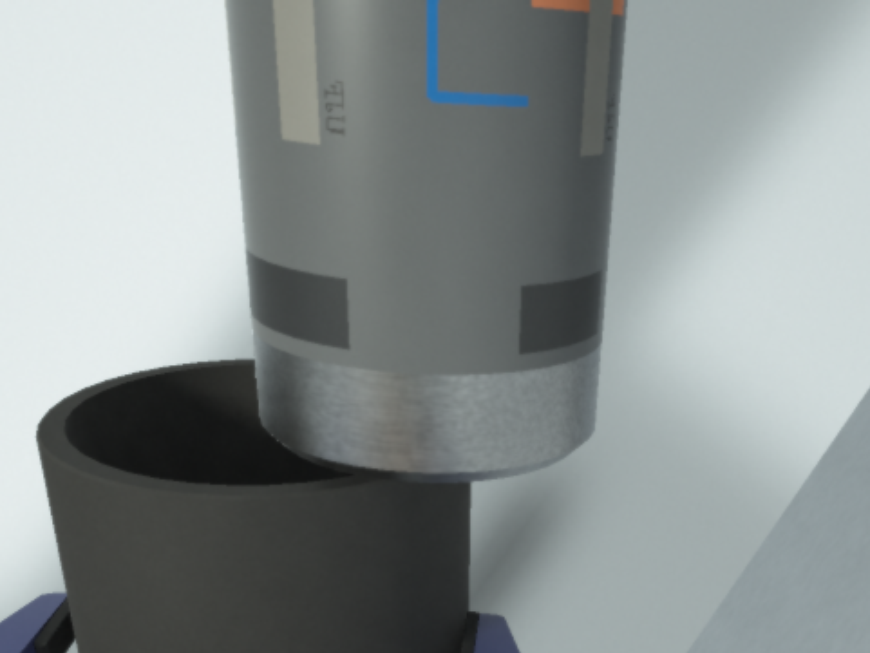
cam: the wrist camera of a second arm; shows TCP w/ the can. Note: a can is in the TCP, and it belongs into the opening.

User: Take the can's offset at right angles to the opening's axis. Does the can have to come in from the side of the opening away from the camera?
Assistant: No
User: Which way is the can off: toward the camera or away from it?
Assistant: Toward the camera, 11.1 mm.
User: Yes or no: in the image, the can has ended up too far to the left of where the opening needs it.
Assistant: No
